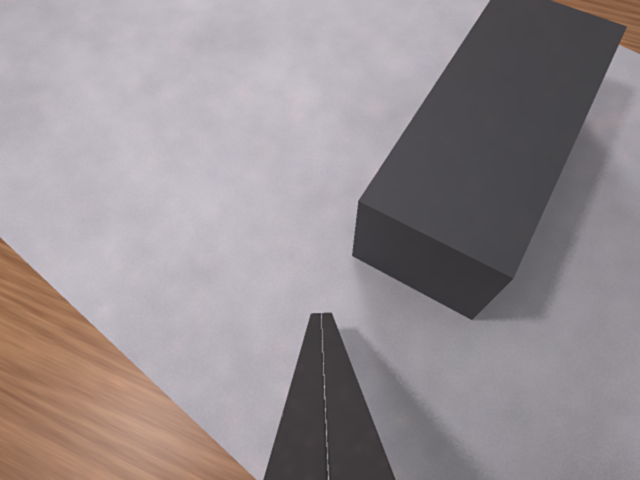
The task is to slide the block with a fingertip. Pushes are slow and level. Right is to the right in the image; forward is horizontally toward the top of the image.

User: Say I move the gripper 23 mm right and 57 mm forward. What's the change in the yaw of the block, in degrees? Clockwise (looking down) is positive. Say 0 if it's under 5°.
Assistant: 10
